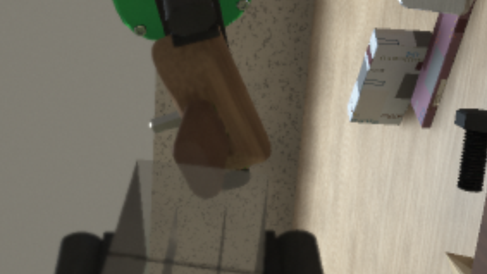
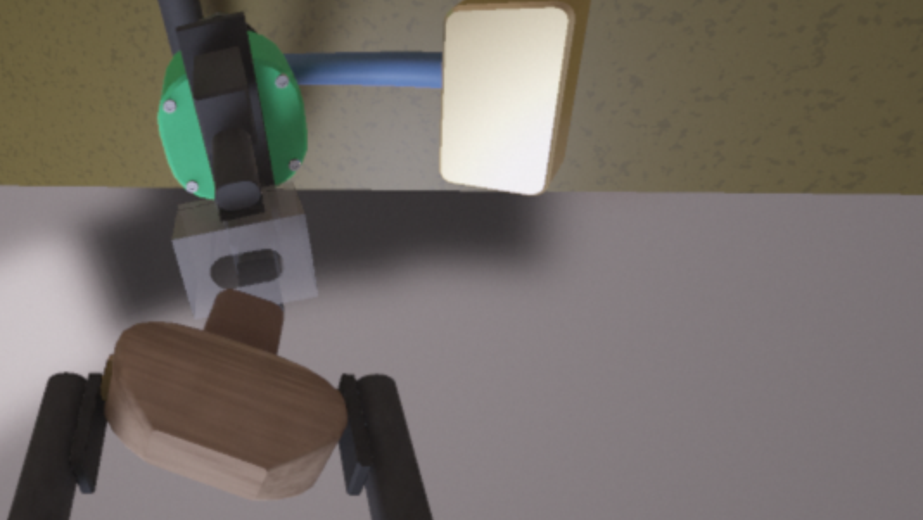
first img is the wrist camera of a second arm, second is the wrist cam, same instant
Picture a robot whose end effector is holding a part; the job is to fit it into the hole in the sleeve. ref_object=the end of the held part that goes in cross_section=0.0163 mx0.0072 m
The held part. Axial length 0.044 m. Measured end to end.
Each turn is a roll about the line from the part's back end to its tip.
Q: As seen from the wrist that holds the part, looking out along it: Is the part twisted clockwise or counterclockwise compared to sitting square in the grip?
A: Clockwise
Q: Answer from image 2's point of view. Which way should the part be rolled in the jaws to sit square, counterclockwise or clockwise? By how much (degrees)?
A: 14° counterclockwise
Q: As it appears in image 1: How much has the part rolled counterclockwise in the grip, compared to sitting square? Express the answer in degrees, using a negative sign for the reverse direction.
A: 14
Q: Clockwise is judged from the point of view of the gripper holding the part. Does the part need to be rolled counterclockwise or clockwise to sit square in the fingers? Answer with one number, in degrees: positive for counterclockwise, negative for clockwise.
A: 14
